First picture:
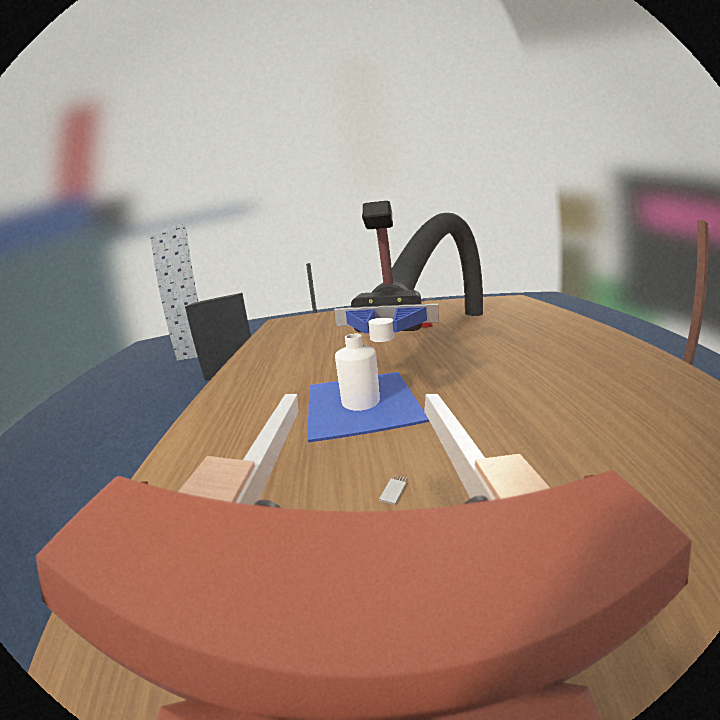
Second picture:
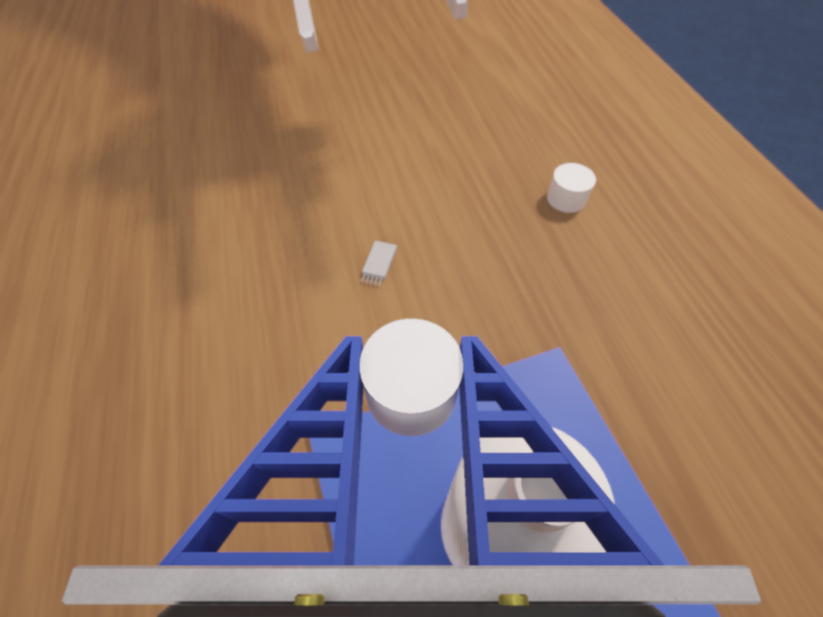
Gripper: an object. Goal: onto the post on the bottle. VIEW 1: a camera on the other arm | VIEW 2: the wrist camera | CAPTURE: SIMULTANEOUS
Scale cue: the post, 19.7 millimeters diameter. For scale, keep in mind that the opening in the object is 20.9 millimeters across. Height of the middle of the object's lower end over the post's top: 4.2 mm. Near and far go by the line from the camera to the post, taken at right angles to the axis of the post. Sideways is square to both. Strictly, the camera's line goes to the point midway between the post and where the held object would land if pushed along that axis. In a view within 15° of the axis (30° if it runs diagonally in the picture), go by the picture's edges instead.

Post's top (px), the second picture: (552, 485)
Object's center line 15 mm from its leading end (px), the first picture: (381, 324)
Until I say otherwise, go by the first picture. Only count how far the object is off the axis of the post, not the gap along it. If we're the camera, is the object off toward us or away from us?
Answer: toward us
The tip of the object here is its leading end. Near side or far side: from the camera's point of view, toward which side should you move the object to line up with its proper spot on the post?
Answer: Far side
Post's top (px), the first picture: (353, 336)
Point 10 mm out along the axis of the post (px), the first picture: (352, 327)
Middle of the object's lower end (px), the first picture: (382, 338)
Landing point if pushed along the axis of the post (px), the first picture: (382, 341)
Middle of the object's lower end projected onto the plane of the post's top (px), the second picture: (411, 397)
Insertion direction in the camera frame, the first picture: [0.11, 0.92, 0.37]
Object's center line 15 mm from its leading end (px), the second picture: (411, 369)
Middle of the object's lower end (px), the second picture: (411, 391)
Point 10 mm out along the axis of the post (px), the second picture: (563, 477)
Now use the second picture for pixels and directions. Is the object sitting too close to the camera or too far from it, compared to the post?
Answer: Too far
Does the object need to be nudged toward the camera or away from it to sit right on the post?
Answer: Toward it
